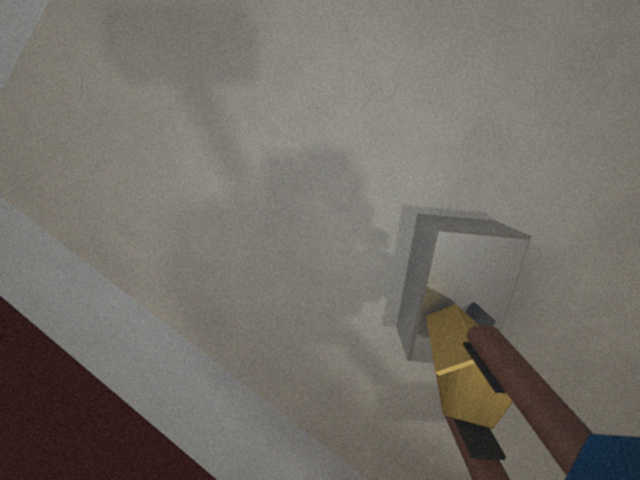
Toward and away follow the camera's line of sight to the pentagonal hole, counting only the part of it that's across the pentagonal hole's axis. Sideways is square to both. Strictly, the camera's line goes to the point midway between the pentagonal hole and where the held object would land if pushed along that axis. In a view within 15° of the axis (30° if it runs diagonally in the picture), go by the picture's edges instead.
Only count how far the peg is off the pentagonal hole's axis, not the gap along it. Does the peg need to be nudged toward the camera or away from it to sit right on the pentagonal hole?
Away from it
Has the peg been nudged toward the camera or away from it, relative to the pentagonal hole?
Toward it
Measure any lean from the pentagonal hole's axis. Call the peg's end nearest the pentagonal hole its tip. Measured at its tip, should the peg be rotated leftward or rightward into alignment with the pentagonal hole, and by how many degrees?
Leftward, 5°
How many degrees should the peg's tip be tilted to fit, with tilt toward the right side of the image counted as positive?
-5°
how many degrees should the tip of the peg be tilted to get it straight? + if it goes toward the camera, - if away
+15°
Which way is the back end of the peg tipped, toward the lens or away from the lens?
Toward the lens
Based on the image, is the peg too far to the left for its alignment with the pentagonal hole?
Yes
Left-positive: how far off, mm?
9.8 mm
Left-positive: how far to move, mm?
-9.8 mm
